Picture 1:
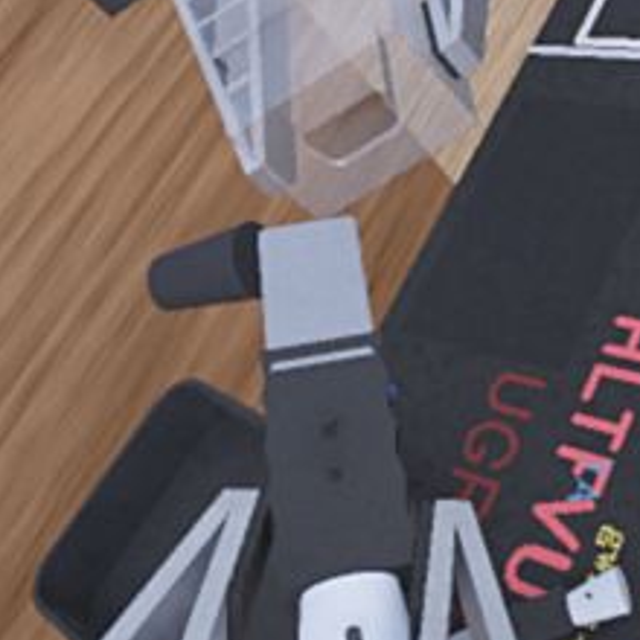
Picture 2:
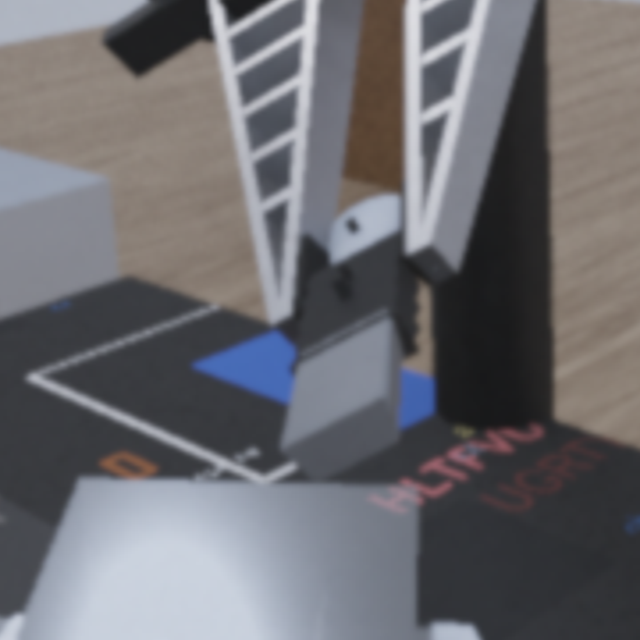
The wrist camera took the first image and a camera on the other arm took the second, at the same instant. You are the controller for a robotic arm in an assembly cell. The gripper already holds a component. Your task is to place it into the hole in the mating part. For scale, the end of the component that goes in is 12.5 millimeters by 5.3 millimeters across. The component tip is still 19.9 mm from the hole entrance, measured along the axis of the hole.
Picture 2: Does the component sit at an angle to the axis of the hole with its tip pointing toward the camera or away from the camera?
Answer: toward
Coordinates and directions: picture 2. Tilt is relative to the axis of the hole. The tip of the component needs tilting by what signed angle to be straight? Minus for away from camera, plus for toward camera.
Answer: -4°
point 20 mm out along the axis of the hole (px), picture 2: (274, 463)
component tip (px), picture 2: (344, 442)
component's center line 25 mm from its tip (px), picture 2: (356, 342)
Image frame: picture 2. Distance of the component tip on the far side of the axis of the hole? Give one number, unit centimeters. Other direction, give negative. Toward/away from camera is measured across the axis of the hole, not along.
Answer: -0.36
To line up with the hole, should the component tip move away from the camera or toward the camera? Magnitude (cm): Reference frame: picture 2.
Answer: away, 0.36 cm
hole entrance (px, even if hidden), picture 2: (251, 586)
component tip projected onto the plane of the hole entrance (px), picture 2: (331, 562)
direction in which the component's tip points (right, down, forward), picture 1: [-0.20, -0.60, 0.77]
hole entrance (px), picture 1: (355, 130)
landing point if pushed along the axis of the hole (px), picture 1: (303, 144)
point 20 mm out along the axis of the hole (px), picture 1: (365, 221)
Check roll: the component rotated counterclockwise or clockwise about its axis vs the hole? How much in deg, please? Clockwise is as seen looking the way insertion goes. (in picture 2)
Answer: clockwise, 31°
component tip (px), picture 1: (308, 236)
